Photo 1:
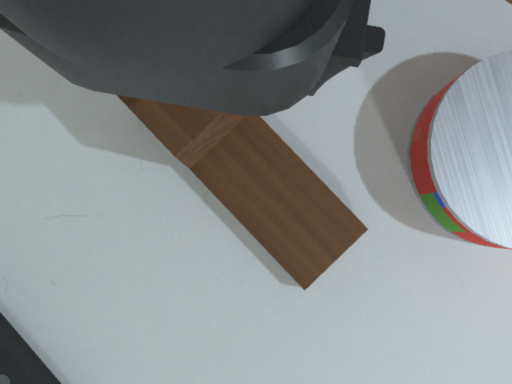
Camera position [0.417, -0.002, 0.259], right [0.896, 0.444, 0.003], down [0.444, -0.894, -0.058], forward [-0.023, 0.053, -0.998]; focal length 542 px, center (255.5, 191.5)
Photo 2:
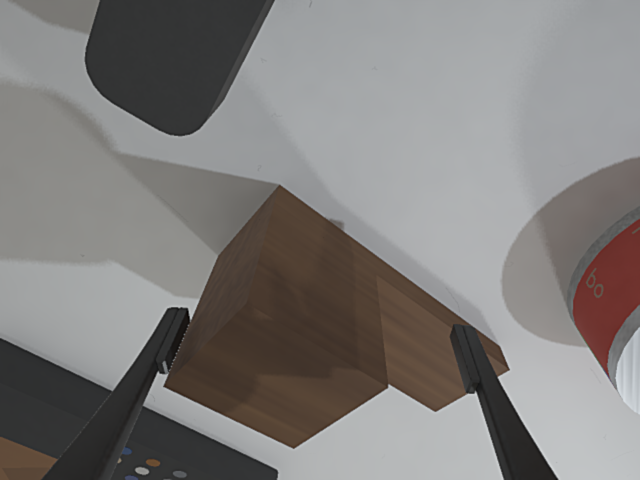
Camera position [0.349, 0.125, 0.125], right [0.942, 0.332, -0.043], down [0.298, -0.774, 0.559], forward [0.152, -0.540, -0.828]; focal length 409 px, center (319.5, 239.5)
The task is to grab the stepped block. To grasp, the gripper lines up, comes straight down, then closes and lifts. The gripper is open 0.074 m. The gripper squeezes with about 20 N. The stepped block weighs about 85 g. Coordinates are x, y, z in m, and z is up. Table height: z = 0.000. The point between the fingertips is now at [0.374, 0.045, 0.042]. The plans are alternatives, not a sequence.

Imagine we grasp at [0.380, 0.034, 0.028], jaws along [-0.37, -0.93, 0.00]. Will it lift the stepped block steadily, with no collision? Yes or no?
Yes

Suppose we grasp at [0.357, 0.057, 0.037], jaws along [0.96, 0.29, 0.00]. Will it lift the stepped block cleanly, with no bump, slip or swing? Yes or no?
No

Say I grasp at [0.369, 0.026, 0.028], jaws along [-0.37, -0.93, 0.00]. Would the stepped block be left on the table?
No.
